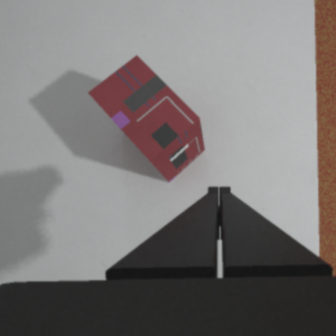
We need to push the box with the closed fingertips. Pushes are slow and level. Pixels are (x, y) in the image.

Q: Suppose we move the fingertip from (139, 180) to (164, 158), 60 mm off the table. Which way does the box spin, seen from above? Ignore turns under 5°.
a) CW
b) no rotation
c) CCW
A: c
